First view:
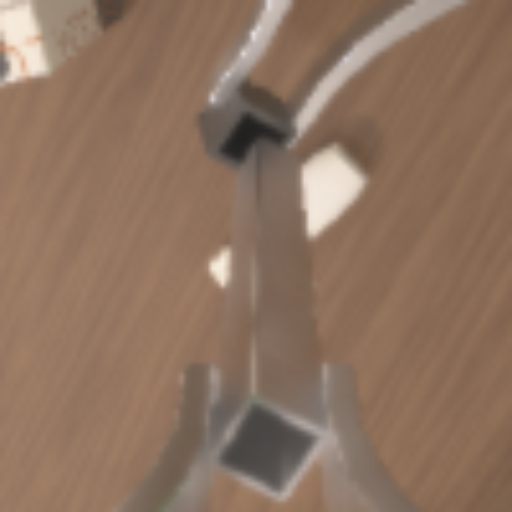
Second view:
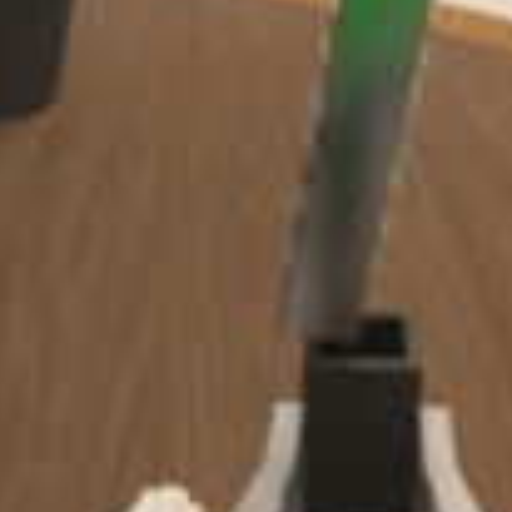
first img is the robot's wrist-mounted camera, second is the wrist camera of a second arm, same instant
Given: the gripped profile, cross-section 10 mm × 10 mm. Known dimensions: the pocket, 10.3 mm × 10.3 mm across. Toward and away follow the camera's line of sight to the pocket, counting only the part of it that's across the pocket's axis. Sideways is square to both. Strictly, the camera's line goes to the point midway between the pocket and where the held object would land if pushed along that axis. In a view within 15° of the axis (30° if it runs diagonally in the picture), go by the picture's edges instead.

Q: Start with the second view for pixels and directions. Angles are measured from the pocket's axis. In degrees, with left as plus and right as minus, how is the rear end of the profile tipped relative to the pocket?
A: -10°
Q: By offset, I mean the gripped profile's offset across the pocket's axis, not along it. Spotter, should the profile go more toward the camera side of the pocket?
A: Yes
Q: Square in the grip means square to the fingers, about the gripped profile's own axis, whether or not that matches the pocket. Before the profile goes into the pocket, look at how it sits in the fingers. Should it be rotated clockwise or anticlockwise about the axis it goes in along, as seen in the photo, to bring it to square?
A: It should be rotated anticlockwise.
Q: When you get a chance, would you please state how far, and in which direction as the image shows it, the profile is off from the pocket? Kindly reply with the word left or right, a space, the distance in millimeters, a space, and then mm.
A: left 5.3 mm
